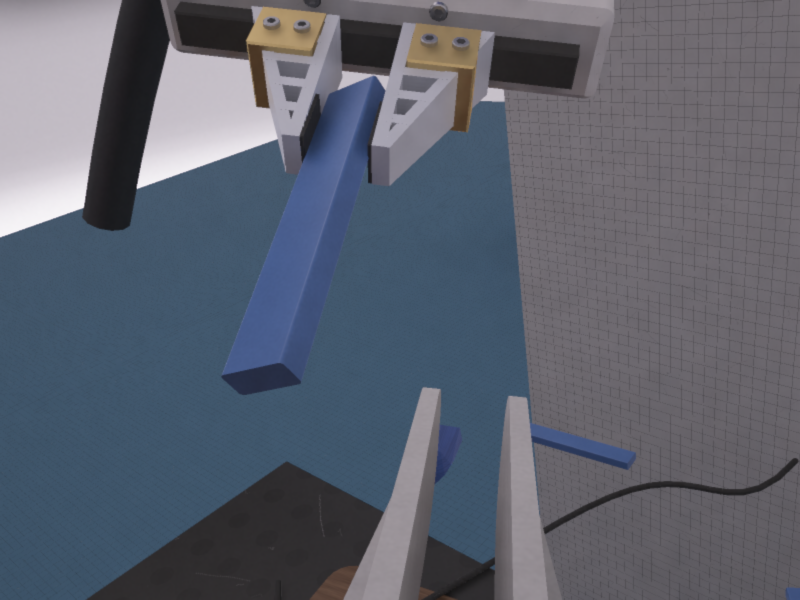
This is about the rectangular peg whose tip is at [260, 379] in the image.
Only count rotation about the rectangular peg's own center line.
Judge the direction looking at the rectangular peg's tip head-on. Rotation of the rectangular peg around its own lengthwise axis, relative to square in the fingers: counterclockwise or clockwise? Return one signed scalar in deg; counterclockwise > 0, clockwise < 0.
+31
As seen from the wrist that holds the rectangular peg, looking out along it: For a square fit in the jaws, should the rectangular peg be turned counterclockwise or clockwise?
Counterclockwise
